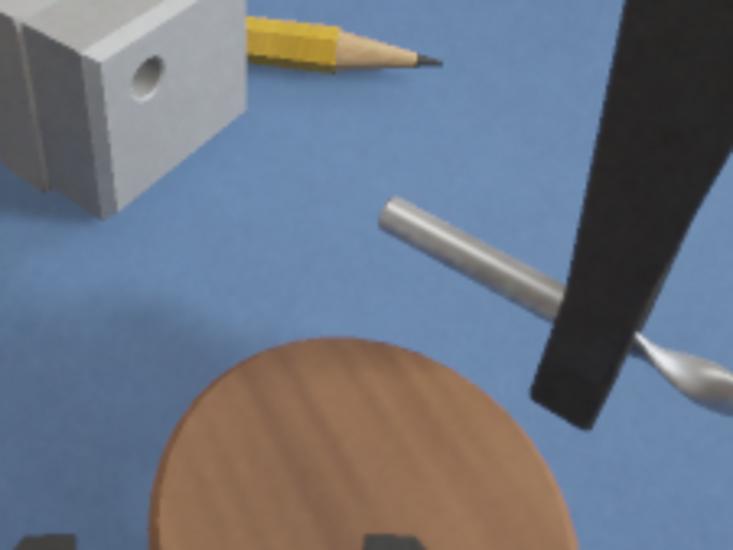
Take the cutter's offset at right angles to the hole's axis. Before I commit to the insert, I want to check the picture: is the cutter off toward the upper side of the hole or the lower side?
It's off toward the lower side in the picture.
